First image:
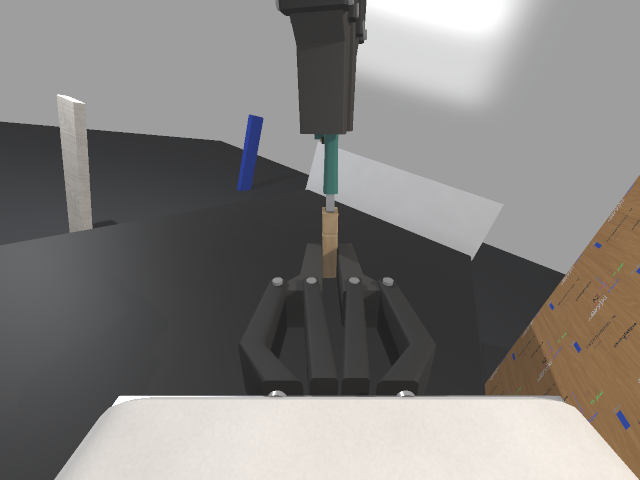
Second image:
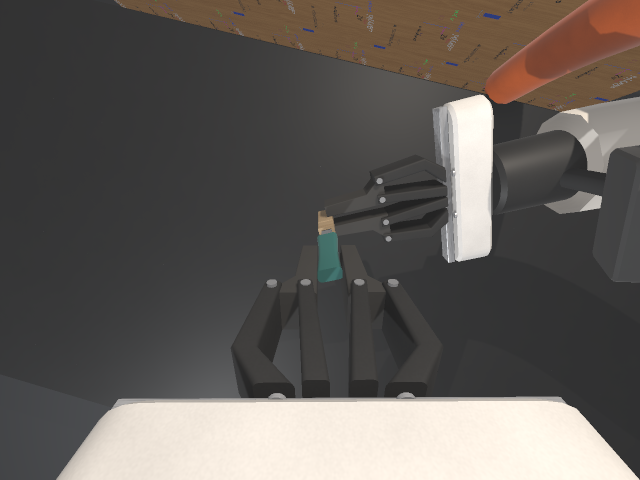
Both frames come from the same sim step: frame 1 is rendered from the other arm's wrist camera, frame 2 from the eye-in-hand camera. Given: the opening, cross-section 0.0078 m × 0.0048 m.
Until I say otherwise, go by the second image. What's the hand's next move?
It's lined up and straight, so push it straight in.
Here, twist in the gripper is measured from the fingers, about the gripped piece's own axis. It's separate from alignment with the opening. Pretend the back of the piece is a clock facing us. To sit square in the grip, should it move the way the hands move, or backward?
It should move the way the hands move, 14°.
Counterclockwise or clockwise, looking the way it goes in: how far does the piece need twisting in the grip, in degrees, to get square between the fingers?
clockwise, 14 degrees
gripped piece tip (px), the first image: x=329, y=209
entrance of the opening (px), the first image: x=329, y=210
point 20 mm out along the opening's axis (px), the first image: x=330, y=175
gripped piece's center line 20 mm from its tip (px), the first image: x=330, y=174
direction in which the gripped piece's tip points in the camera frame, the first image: [0.00, 0.91, 0.42]
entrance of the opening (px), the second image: x=327, y=232
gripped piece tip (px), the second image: x=327, y=232
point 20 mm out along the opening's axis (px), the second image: x=327, y=243
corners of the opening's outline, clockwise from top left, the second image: x=321, y=230, x=331, y=228, x=332, y=234, x=322, y=236
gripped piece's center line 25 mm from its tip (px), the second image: x=328, y=247
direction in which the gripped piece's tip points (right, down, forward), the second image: [0.00, -0.41, 0.91]
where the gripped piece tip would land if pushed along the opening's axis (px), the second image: x=327, y=232
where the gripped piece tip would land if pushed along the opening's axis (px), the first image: x=329, y=210
